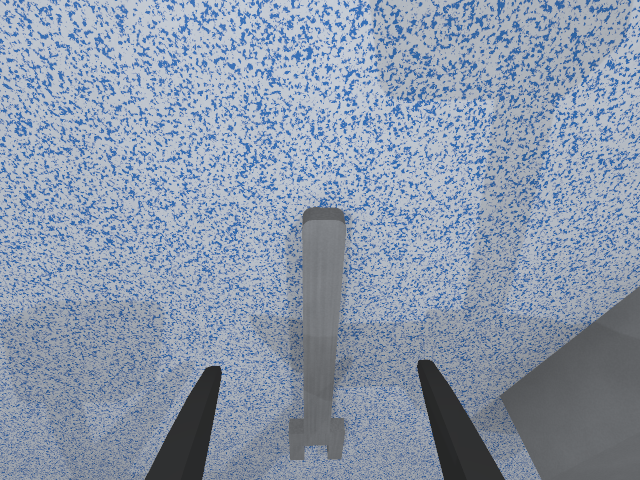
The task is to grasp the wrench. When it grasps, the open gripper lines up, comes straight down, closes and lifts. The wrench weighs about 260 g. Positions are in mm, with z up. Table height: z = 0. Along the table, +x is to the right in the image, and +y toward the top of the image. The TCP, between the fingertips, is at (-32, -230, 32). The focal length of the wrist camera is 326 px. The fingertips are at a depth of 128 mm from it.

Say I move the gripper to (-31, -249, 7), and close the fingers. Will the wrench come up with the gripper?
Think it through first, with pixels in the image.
Open fingertips: (242, 345) and (399, 341)
Their height above the table: 7 mm
Way in: clear.
The fingers overlap it by 3 mm from their tips.
Width at the pads: 15 mm
Once gripped, the pads press on it head-on.
Weight: about 260 g
Center of mass: (318, 379), 33 mm horizontally from the middle of where it's gripped
The pads can hold that.
Answer: Yes.

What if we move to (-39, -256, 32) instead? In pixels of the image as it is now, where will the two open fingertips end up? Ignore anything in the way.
(215, 405) and (392, 399)
